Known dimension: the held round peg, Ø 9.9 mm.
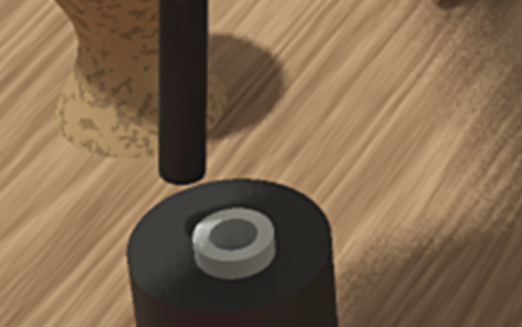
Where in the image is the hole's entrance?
(233, 234)
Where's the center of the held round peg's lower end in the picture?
(182, 171)
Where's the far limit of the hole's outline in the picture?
(231, 218)
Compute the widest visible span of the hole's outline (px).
49
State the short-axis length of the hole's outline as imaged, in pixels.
31
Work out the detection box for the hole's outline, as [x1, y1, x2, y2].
[208, 218, 257, 250]
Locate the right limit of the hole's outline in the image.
(257, 231)
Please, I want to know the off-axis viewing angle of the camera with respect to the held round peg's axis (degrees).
53
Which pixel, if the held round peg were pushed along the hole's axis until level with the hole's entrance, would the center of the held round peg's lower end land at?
(187, 211)
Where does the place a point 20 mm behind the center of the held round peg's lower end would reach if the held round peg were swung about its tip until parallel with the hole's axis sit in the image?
(173, 93)
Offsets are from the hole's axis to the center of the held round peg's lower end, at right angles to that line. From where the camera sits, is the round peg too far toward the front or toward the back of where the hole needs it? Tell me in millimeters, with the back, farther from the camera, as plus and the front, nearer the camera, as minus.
+9.3 mm
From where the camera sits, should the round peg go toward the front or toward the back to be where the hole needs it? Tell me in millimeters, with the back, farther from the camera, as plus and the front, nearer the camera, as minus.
-9.3 mm
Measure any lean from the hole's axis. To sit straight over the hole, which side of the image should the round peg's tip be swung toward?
Right
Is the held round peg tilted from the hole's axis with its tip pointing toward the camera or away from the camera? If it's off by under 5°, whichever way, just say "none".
none
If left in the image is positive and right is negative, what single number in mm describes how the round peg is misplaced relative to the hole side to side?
+9.1 mm
